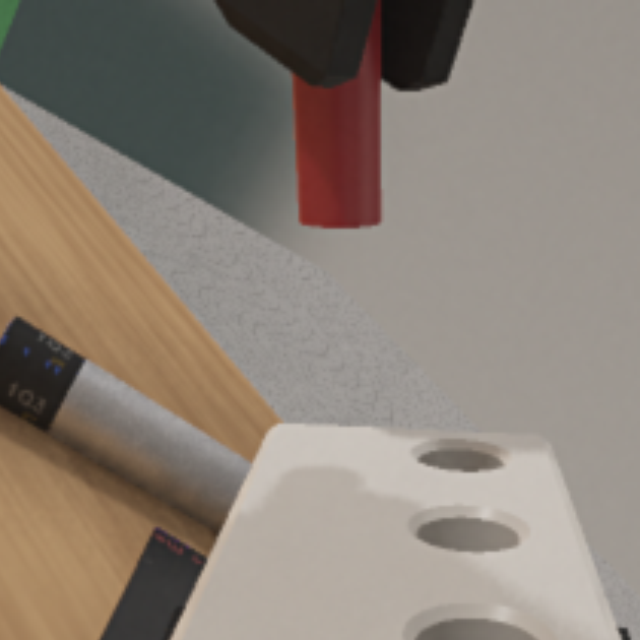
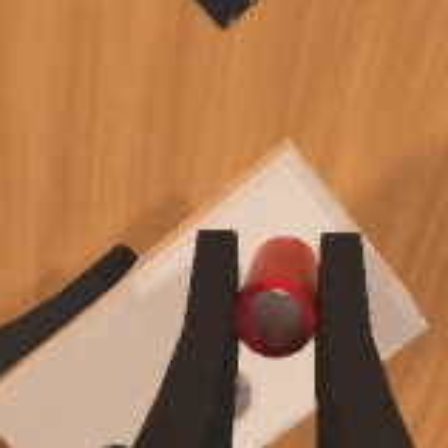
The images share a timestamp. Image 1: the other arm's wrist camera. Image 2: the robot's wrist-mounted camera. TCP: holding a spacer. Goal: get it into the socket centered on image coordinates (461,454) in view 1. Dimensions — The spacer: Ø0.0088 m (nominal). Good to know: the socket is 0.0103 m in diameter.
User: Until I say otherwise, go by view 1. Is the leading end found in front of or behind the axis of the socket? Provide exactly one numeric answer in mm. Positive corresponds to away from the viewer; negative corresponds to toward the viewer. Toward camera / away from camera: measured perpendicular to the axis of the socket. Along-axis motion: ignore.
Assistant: +3
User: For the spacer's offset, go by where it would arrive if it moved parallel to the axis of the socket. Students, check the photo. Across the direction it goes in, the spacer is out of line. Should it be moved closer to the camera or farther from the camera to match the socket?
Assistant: Closer
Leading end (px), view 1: x=340, y=221
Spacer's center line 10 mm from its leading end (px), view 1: x=337, y=109
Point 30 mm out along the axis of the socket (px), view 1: x=484, y=157
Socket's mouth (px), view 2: x=329, y=315
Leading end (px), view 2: x=285, y=269
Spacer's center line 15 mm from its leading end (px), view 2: x=278, y=299
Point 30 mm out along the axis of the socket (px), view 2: x=341, y=380
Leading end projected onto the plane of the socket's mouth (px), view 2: x=284, y=235
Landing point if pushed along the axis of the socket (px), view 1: x=339, y=442
